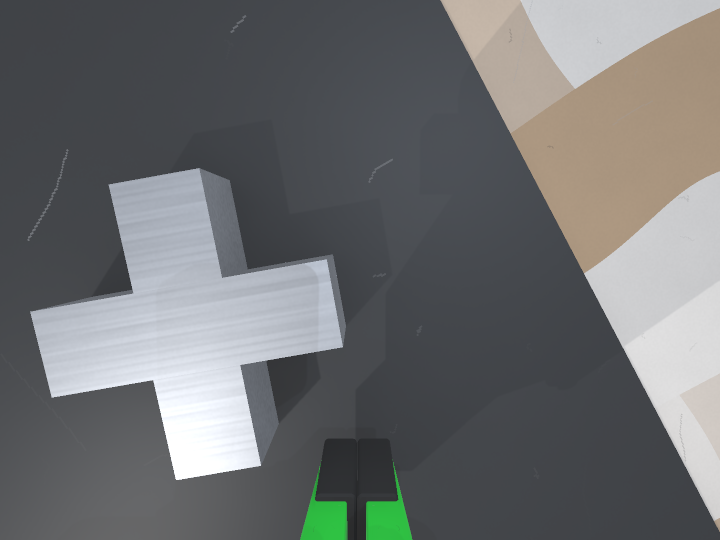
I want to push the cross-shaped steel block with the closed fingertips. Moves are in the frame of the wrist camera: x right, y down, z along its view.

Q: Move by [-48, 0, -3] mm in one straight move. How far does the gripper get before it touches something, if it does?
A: About 16 mm
